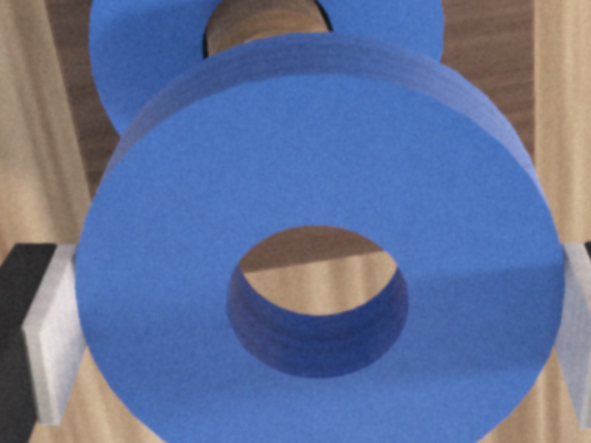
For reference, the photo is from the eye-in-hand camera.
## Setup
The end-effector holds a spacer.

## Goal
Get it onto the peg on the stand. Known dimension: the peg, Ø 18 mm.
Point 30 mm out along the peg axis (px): x=305, y=169

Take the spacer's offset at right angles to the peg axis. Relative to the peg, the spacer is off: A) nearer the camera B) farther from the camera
B

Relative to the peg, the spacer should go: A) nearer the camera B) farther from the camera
A
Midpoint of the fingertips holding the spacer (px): x=317, y=289
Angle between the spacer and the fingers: 0°
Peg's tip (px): x=278, y=78
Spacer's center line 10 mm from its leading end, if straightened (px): x=330, y=288
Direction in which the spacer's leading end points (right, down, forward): [0.05, -0.49, 0.87]
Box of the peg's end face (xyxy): [227, 29, 328, 125]
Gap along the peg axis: 29.1 mm
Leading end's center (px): x=317, y=245
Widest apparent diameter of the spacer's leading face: 445 px
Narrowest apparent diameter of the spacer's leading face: 387 px
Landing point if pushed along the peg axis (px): x=290, y=147

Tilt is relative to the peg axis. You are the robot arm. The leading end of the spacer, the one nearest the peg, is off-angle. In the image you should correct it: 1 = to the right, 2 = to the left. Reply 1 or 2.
2

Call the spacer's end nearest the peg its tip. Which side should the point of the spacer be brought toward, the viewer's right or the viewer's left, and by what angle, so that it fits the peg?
The viewer's left, 8°
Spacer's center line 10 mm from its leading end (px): x=317, y=289
